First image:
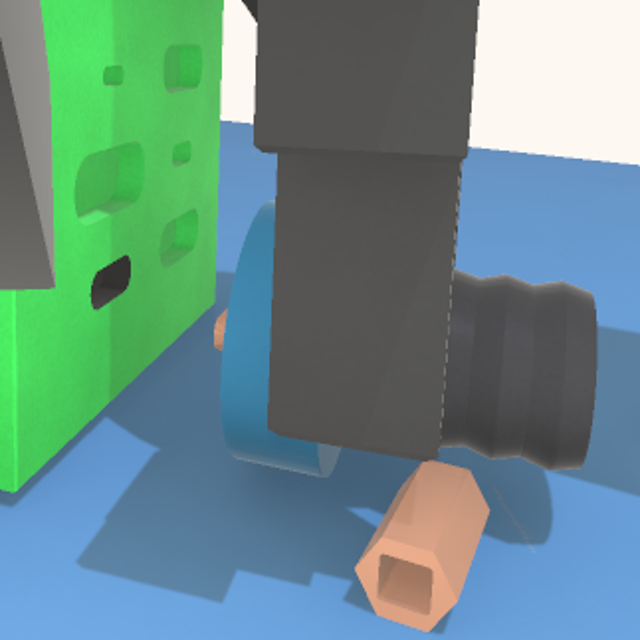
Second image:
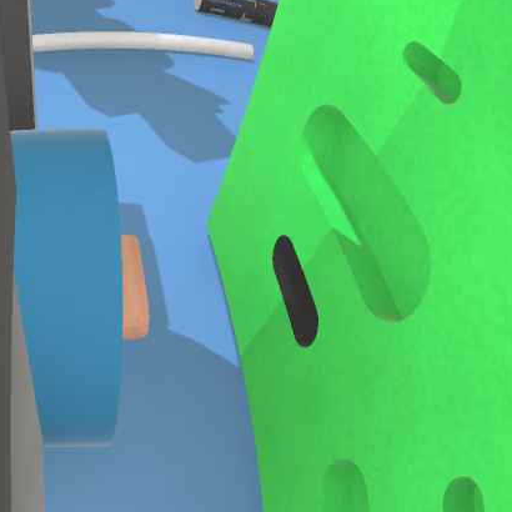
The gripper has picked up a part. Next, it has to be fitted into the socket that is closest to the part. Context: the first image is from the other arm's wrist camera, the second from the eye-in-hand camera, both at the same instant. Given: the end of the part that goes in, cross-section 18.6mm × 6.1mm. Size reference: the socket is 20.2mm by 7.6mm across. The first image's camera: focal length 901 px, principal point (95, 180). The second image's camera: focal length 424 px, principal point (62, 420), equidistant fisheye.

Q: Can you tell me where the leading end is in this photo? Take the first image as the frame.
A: (227, 321)

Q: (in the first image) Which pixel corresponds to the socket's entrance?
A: (111, 281)

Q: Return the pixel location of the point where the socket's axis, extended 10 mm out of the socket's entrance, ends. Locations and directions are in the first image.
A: (160, 287)

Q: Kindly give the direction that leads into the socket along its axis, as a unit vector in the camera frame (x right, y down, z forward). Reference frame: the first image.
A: [-0.91, -0.07, 0.40]

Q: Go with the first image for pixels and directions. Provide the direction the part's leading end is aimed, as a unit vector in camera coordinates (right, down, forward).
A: [-0.91, -0.09, 0.40]

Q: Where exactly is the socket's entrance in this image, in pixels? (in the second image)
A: (293, 288)

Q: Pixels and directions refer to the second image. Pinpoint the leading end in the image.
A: (140, 283)

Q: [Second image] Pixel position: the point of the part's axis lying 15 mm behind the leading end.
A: (41, 284)

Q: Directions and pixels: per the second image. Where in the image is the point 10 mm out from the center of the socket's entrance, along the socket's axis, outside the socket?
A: (237, 282)

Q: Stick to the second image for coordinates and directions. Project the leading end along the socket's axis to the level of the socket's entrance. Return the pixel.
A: (280, 292)

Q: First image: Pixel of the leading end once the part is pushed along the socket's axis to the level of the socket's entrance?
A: (107, 304)

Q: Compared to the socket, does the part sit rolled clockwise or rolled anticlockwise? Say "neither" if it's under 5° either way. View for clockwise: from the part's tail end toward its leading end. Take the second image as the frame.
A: neither

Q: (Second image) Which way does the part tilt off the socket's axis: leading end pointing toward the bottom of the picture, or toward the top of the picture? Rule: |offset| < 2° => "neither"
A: neither

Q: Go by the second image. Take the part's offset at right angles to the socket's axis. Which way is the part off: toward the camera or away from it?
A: Away from the camera, 5 mm.

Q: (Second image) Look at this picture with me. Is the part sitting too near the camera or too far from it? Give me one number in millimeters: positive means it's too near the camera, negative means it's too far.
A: -5 mm
